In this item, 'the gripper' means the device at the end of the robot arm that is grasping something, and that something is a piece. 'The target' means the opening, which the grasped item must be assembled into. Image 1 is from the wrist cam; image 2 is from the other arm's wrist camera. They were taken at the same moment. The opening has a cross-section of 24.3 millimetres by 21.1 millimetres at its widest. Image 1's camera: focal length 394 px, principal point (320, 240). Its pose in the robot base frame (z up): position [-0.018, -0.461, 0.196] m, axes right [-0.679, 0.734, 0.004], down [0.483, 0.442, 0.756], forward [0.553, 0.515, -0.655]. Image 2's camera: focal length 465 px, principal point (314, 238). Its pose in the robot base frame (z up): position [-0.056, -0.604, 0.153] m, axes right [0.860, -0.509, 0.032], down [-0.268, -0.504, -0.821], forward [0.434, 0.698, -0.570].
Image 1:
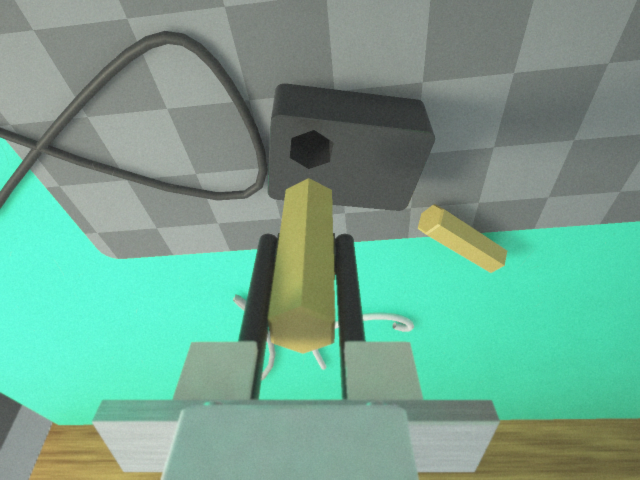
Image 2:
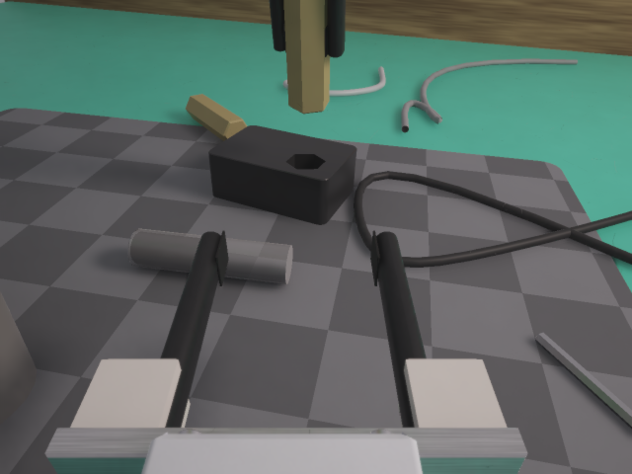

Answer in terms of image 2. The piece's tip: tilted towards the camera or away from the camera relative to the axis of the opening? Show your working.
If it were straight, the piece would be seen about 71° from end-on
It's seen about 62° from end-on
Its rear end leans 71 - 62 = 9° towards the camera, so its tip points away from the camera
=> Away

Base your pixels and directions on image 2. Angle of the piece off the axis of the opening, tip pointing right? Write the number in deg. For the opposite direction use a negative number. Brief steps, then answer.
Tip at (309, 105)
50 mm back along its center line: (307, 11)
If it were straight, that would be at (311, 7)
The difference has a component of 3.6 px left
At about 2.0 px/mm, that's 3.6 / 2.0 = 1.8 mm
Its rear end leans asin(1.8 / 50) = 2° that way, so its tip points right
=> 2

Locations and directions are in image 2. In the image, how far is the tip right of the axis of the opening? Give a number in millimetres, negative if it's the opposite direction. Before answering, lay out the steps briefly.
Tip at (309, 105), opening at (305, 161)
Gap along the axis ≈ 34.0 mm
Pushed straight in, it lands at (307, 160)
Its miss has a component of 1.9 px right
Scale that way ≈ 1.65 px/mm
Offset = 1.9 / 1.65 = 1.2 mm
=> 1.2

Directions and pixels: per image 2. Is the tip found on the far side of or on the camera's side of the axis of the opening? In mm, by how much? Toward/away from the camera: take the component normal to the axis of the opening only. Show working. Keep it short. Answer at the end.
Image 2: tip at (309, 105), opening at (305, 161)
Image 1: tip at (309, 199), opening at (311, 150)
Let g be the gap along the axis, d the offset away from image 2's camera, and s the offset to the right in image 2
s ≈ 1.1 mm
In image 2 it looks 31.5 mm out along the axis: 0.9 g + 0.43 d = 31.5
In image 1 it looks 21.7 mm out along the axis: 0.59 g + 0.76 d + 0.26 s = 21.7
Solving: g = 34.2 mm, d = 1.6 mm
=> Far side, 1.6 mm

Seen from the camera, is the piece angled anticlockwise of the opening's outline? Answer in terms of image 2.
Yes

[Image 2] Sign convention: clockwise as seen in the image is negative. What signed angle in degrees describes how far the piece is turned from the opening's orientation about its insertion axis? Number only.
7

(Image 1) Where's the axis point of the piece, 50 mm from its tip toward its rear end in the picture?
(305, 277)

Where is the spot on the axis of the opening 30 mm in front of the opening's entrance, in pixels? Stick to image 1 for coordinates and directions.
(310, 190)

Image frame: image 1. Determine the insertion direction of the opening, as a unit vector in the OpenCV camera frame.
[0.00, -0.76, 0.65]

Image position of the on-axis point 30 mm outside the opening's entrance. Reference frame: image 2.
(306, 113)

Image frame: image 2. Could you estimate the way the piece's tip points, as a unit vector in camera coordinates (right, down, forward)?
[0.00, 0.72, 0.69]

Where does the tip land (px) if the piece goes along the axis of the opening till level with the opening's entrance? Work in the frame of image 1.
(310, 153)
